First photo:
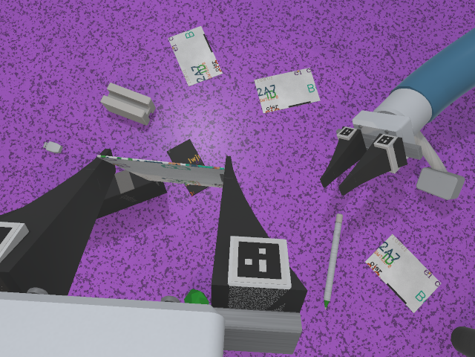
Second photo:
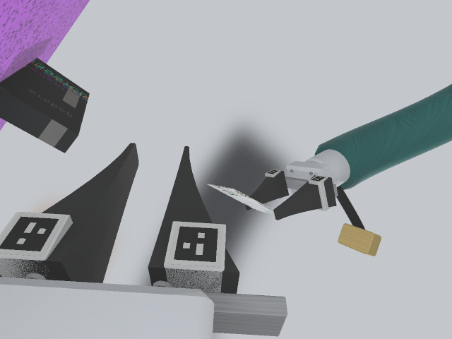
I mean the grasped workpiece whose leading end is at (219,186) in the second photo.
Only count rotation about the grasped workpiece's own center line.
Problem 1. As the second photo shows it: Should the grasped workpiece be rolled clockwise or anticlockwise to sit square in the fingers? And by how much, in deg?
2 deg clockwise
